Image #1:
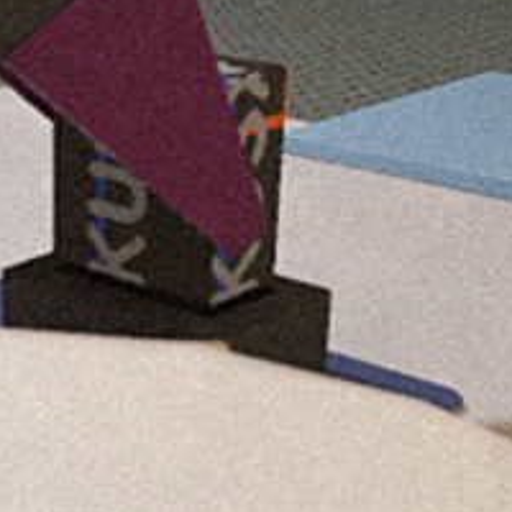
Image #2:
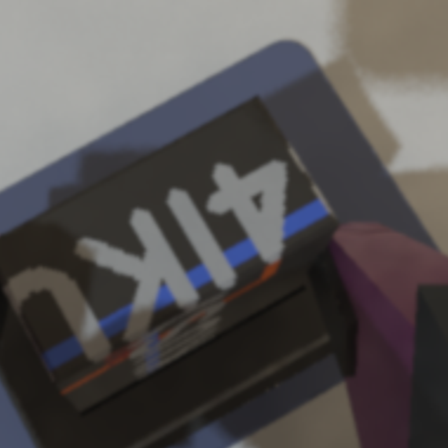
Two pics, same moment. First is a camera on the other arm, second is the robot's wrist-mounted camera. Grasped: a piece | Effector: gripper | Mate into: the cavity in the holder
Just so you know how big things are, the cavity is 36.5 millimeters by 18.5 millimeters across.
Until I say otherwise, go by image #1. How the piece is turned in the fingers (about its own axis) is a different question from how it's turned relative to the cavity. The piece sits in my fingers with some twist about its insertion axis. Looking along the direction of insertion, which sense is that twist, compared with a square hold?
Counterclockwise
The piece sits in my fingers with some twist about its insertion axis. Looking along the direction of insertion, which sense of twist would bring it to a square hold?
Clockwise
